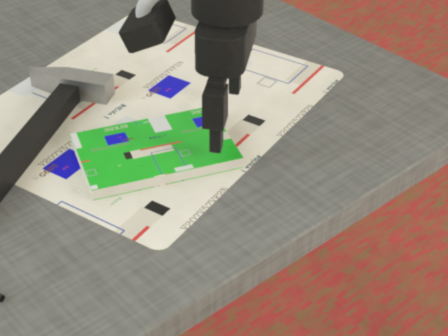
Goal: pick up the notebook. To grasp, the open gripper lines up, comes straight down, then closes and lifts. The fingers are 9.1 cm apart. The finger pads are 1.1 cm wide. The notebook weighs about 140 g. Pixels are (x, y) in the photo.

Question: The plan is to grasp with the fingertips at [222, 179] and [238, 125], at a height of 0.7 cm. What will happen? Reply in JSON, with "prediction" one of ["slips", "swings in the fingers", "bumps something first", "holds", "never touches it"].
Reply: {"prediction": "slips"}
